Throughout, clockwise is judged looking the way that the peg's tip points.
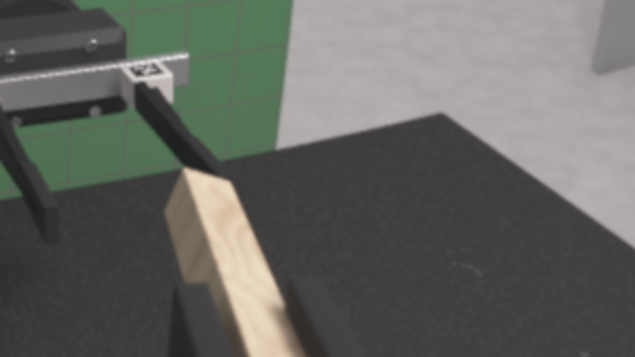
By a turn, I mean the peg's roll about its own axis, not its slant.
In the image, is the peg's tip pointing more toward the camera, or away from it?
away

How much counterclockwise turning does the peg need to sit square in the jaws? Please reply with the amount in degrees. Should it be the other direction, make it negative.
19
